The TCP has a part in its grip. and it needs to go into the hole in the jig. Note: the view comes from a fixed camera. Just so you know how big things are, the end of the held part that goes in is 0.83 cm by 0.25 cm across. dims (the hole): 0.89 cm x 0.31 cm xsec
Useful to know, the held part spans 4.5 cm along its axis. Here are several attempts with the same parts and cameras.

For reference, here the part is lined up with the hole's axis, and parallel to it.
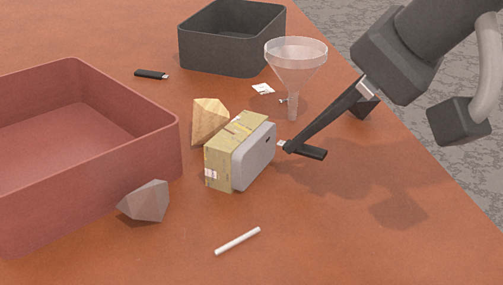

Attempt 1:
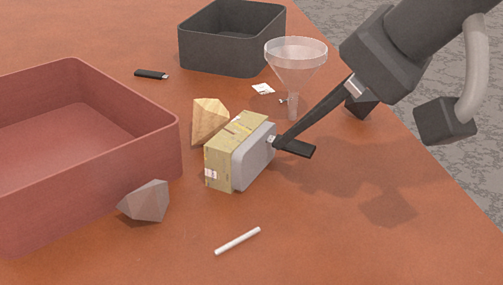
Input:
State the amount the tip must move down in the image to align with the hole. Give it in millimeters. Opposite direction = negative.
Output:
1.3

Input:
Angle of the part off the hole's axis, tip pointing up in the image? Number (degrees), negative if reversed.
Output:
2

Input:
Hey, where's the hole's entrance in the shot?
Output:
(267, 139)

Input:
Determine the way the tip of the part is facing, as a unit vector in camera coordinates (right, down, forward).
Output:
[-0.86, -0.28, 0.43]

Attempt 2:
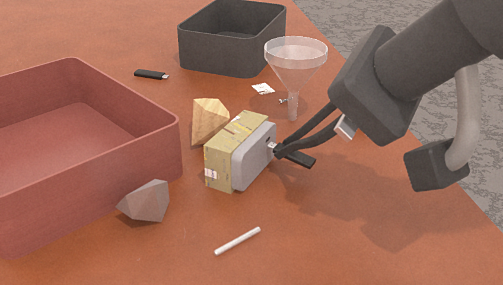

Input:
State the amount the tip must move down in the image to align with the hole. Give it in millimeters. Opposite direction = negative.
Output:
-3.7

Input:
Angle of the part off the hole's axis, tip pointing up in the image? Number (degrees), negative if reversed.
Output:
8

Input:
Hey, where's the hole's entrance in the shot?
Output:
(267, 139)

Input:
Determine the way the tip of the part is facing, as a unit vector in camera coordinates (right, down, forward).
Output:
[-0.86, -0.40, 0.31]

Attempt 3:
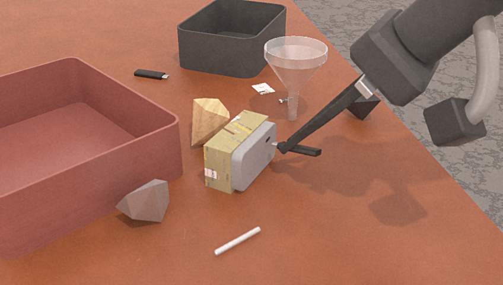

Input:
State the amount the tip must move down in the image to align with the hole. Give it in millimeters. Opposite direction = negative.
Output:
-2.2

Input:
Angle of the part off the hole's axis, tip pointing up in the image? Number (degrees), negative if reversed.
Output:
-4

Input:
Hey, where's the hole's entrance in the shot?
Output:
(267, 139)

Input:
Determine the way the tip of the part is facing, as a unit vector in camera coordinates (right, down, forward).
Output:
[-0.86, -0.18, 0.48]

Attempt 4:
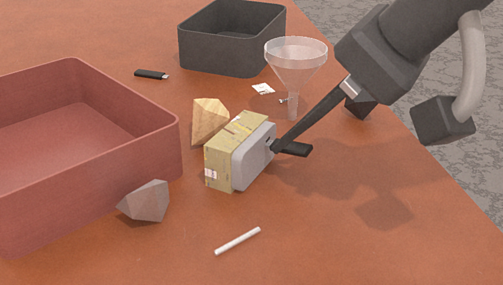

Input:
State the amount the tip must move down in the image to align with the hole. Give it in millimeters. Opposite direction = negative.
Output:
-3.2

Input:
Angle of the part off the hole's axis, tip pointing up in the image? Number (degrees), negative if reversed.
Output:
-4

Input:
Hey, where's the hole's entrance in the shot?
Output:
(267, 139)

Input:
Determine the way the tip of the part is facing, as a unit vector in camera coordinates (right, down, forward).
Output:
[-0.78, -0.15, 0.61]

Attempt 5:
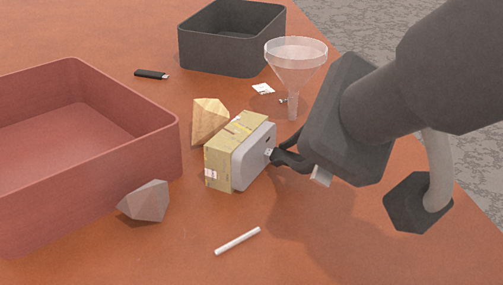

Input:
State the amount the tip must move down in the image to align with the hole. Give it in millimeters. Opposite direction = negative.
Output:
-11.1

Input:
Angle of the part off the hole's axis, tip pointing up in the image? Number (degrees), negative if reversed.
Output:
1

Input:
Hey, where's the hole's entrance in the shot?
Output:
(267, 139)

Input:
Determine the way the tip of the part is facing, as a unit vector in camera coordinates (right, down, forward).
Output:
[-0.87, -0.26, 0.41]

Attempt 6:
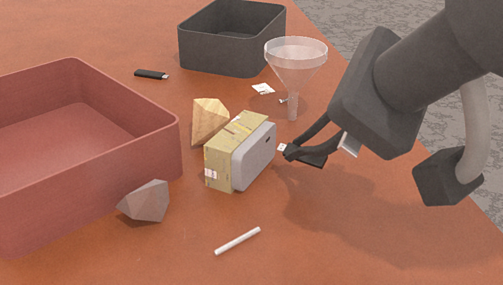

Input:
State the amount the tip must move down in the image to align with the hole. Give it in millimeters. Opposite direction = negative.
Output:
-3.4

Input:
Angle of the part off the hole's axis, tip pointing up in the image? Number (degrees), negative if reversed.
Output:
3

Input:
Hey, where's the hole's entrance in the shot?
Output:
(267, 139)

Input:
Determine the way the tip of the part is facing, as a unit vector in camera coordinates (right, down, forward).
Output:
[-0.86, -0.30, 0.40]

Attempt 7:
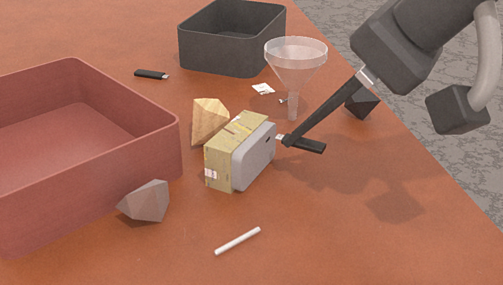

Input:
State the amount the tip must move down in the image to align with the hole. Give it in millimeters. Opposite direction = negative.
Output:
5.0

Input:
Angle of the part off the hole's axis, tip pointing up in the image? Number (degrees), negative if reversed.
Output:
0

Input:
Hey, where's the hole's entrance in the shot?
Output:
(267, 139)

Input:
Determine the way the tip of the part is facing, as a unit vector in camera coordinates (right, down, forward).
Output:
[-0.91, -0.25, 0.34]
